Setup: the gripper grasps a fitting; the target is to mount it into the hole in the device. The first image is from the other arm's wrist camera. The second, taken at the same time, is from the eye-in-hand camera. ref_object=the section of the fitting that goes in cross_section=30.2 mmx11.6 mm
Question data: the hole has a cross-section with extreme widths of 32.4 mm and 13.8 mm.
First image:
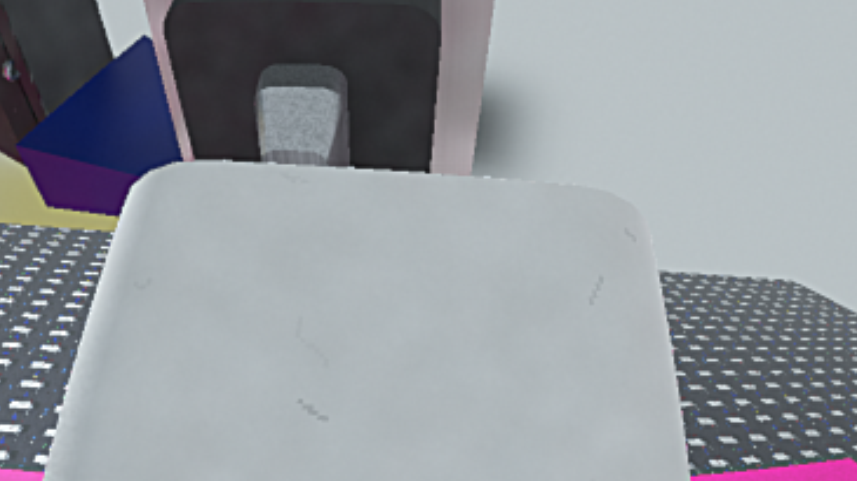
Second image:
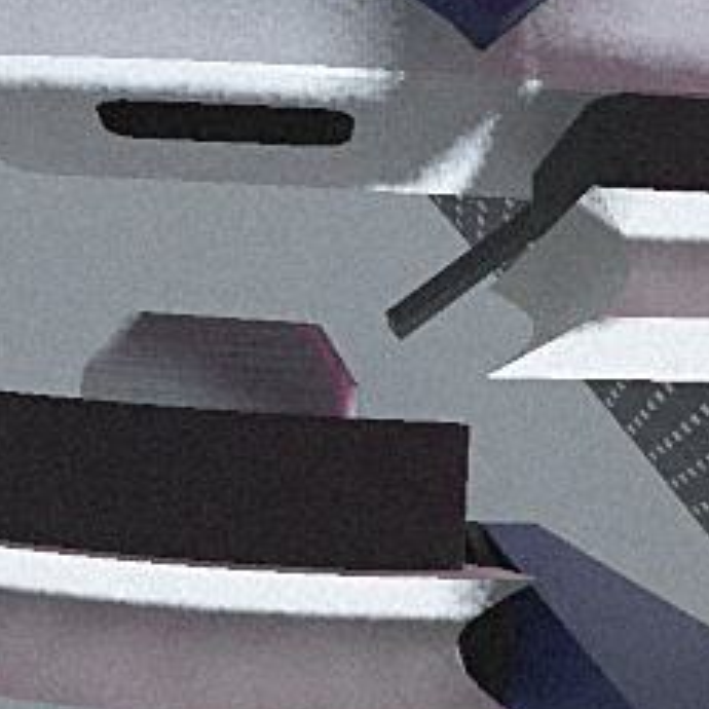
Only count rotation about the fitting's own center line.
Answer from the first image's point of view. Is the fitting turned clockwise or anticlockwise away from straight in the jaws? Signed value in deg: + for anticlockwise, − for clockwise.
-2
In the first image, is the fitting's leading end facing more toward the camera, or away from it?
Toward
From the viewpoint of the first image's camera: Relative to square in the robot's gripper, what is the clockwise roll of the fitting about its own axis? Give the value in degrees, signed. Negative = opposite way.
+2
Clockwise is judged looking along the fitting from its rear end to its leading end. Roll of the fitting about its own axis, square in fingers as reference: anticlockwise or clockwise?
Anticlockwise
